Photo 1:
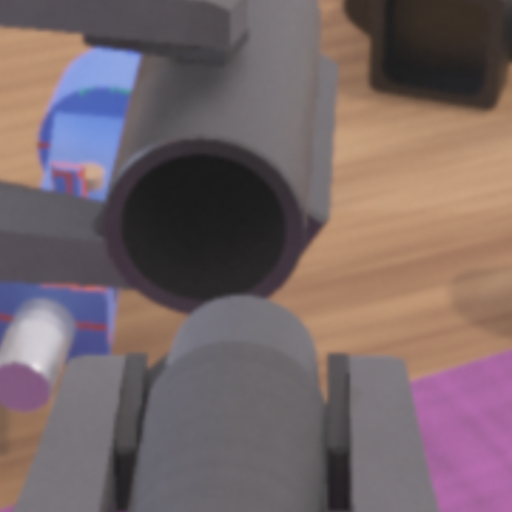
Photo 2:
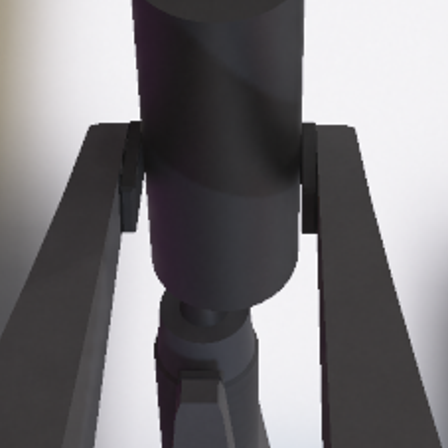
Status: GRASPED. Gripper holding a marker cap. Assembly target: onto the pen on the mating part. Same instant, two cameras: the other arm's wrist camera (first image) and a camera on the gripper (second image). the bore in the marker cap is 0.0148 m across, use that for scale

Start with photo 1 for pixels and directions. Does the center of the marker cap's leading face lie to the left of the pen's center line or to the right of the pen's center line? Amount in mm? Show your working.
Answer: Leading end at [203, 228], pen at [248, 324]
Gap along the axis ≈ 11.3 mm
Pushed straight on, it lands at [193, 290]
Its miss has a component of 58.8 px to the left
Scale that way ≈ 11.79 px/mm
Offset = 58.8 / 11.79 = 5.0 mm
Answer: 5.0 mm left

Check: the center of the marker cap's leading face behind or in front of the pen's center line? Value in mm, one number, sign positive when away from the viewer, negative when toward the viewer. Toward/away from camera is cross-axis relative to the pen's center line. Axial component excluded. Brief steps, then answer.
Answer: Photo 1: leading end at [203, 228], pen at [248, 324]
Photo 2: leading end at [225, 252], pen at [203, 279]
Let g be the gap along the axis, d the offset away from photo 1's camera, and s the offset to the right in photo 1
s ≈ -5.0 mm
In photo 1 it looks 8.0 mm out along the axis: 0.5 g - 0.86 d - 0.02 s = 8.0
In photo 2 it looks 3.1 mm out along the axis: 0.61 g - 0.05 d + 0.79 s = 3.1
Solving: g = 11.3 mm, d = -2.6 mm
Answer: -2.6
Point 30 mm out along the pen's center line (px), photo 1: [266, 169]
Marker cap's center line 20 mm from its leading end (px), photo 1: [218, 132]
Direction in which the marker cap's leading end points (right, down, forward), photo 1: [-0.03, 0.49, -0.87]
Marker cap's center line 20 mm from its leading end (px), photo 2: [222, 144]
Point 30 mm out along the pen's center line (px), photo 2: [196, 122]
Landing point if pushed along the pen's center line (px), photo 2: [226, 307]

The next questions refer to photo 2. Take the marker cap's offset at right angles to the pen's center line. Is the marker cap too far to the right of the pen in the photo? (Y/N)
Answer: Y
